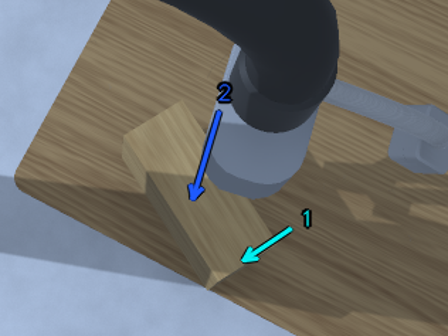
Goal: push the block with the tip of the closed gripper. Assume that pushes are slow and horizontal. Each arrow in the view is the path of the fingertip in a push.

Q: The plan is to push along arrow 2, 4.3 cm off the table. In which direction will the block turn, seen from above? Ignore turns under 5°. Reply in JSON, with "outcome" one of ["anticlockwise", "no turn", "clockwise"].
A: {"outcome": "anticlockwise"}
